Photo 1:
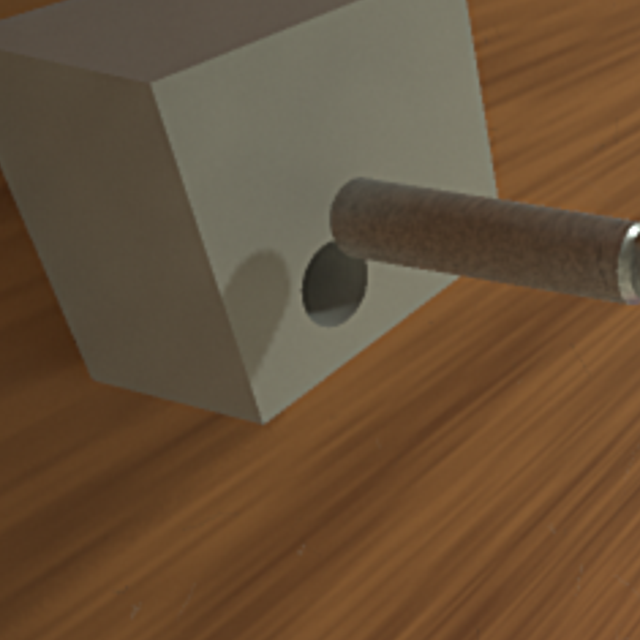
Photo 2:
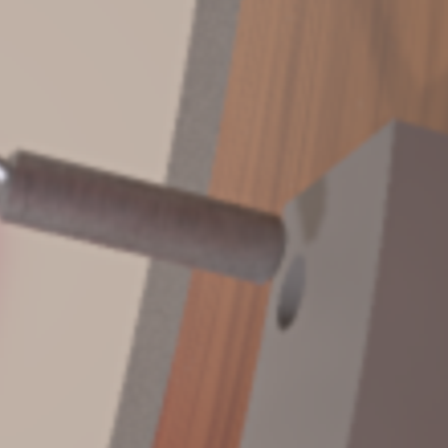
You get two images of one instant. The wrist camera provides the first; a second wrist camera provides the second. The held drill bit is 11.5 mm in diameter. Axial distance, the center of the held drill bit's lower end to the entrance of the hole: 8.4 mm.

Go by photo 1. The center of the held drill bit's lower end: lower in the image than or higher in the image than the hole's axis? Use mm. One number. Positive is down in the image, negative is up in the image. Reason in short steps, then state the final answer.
Leading end at (353,216), hole at (336,283)
Gap along the axis ≈ 8.4 mm
Pushed straight in, it lands at (300,204)
Its miss has a component of 68.7 px up in the image
Scale that way ≈ 6.77 px/mm
Offset = 68.7 / 6.77 = 10.1 mm
=> -10.1

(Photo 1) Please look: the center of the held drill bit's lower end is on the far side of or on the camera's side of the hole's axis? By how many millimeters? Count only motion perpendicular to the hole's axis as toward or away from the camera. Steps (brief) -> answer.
Photo 1: leading end at (353,216), hole at (336,283)
Photo 2: leading end at (275,251), hole at (291,292)
Let g be the gap along the axis, d the offset away from photo 1's camera, and s the offset downward in photo 1
s ≈ -10.1 mm
In photo 1 it looks 0.0 mm out along the axis: 0.79 g + 0.61 d + 0.02 s = 0.0
In photo 2 it looks -5.7 mm across the axis (down is positive): 0.92 d - 0.4 s = -5.7
Solving: g = 8.4 mm, d = -10.6 mm
=> camera's side, 10.6 mm

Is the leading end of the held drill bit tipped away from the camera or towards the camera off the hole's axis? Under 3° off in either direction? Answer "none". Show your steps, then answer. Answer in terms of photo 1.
Leading end at (353,216)
30 mm back along its center line: (546,248)
If it were straight, that would be at (547,262)
The difference has a component of 3.5 px towards the camera
At about 3.9 px/mm, that's 3.5 / 3.9 = 0.9 mm
Its back end leans asin(0.9 / 30) = 2° that way, so its leading end points away from the camera
=> none

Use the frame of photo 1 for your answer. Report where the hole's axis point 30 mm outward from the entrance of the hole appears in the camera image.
(516,327)

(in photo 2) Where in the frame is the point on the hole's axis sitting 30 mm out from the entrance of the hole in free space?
(127,253)

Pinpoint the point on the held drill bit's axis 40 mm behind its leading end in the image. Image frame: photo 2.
(33,191)

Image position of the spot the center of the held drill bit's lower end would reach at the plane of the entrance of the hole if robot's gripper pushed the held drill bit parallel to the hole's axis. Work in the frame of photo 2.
(322,263)
